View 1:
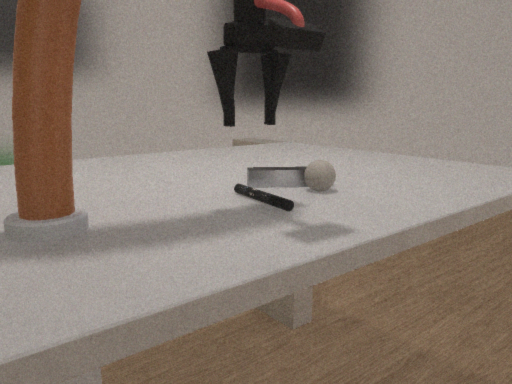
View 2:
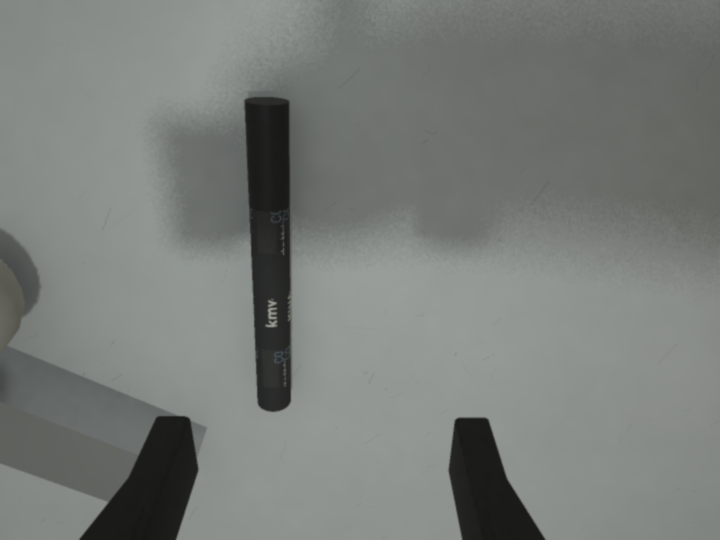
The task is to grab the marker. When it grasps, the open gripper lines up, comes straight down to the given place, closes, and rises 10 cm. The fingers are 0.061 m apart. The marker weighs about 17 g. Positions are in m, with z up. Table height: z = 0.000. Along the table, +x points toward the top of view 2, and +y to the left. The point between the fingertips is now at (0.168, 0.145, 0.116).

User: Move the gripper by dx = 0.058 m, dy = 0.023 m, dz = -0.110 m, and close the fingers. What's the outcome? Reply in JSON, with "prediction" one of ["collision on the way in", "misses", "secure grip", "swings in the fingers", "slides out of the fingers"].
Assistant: {"prediction": "secure grip"}

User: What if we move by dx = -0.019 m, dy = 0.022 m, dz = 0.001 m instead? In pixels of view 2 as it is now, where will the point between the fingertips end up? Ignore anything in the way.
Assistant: (240, 504)

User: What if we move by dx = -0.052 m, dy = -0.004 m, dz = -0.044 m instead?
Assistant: (344, 461)
